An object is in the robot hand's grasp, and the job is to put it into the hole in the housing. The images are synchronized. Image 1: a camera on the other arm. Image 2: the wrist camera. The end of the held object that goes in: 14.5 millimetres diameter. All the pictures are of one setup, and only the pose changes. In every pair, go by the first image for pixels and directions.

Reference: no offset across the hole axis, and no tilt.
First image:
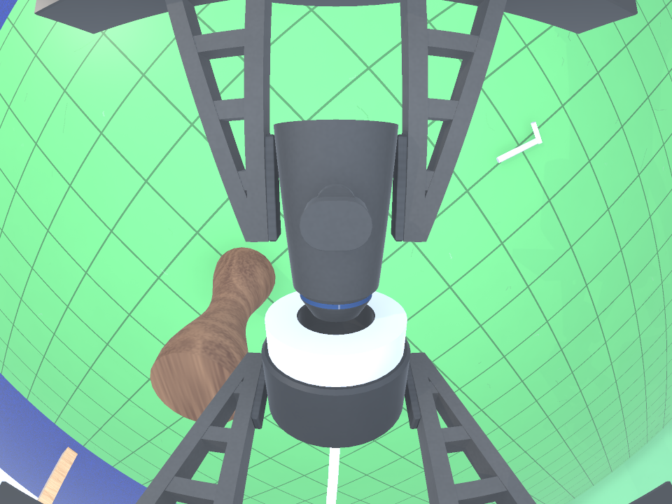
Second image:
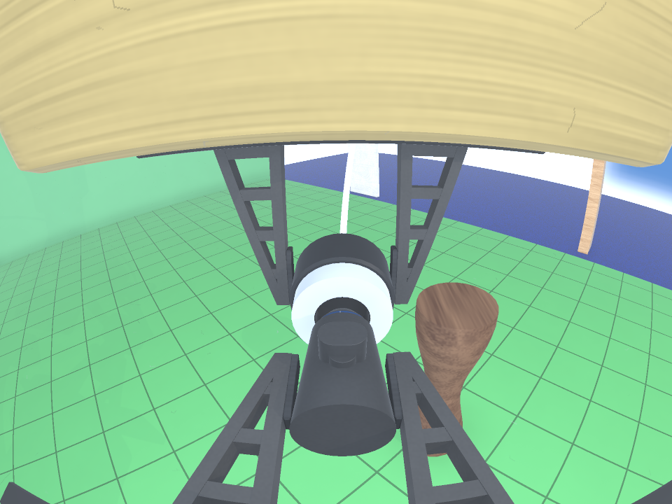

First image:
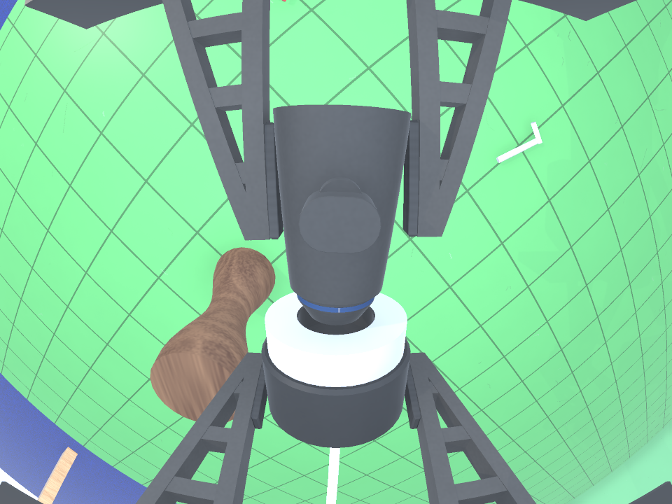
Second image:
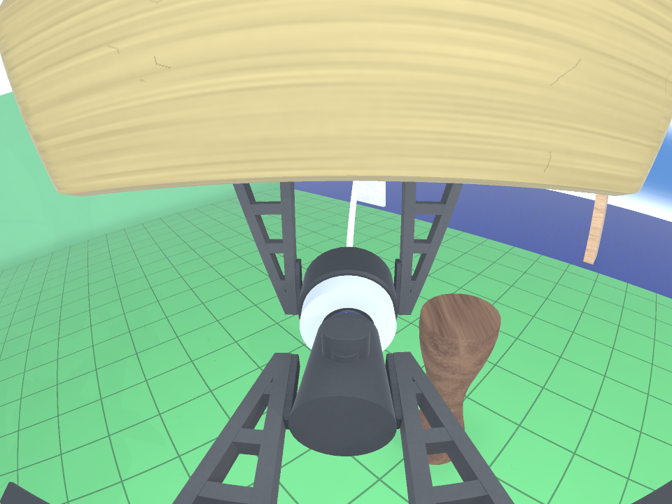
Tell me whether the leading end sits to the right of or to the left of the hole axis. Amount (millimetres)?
0 mm
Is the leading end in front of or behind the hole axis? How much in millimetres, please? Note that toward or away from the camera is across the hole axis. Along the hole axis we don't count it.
in front, 4 mm
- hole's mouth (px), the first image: (336, 314)

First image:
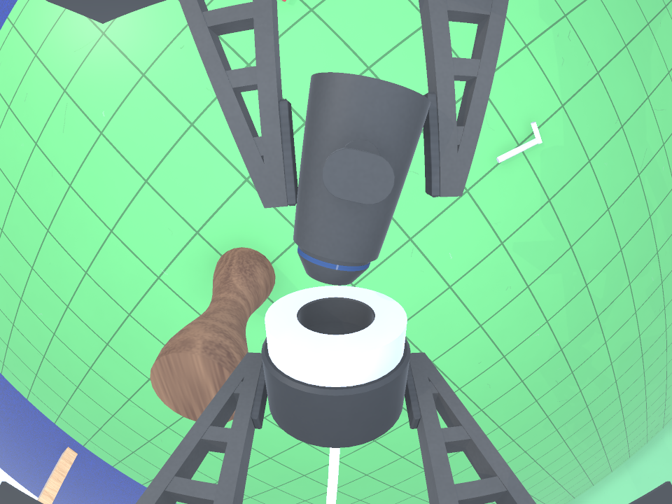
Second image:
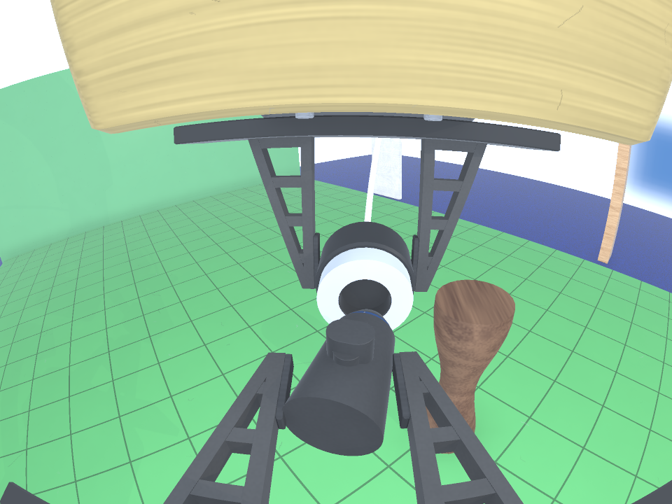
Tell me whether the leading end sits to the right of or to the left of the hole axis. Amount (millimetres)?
left, 1 mm
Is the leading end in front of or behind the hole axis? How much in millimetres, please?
behind, 1 mm
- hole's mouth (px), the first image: (336, 314)
